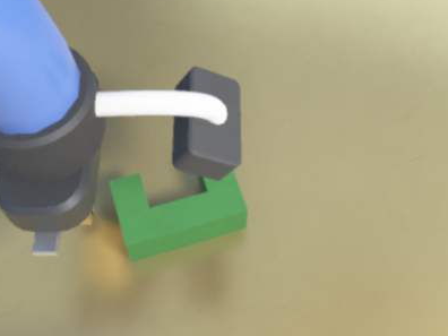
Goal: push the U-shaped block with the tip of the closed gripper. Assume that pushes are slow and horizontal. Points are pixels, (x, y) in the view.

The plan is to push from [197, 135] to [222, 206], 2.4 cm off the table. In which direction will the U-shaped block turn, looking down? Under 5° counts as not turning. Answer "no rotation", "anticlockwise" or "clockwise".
clockwise
